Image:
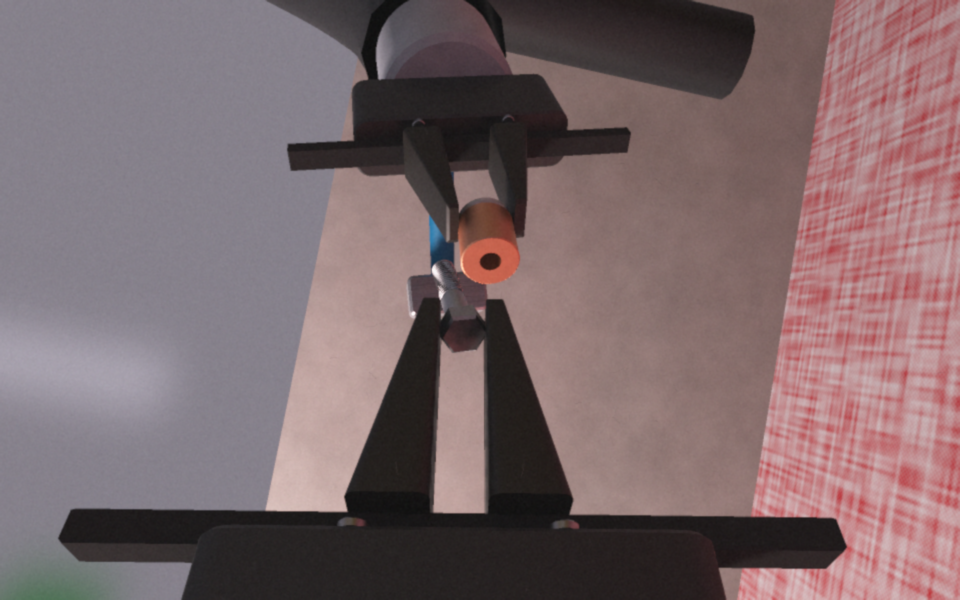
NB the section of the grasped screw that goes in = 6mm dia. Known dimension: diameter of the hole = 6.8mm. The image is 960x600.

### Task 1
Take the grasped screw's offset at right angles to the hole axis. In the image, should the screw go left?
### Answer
No

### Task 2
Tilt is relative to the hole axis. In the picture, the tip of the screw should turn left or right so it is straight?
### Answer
right

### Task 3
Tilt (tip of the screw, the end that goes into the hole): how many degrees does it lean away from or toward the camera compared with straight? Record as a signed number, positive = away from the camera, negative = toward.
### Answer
9°

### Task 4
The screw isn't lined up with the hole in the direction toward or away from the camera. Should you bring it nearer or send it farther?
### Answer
Farther

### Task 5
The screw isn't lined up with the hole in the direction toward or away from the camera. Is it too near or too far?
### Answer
Too near
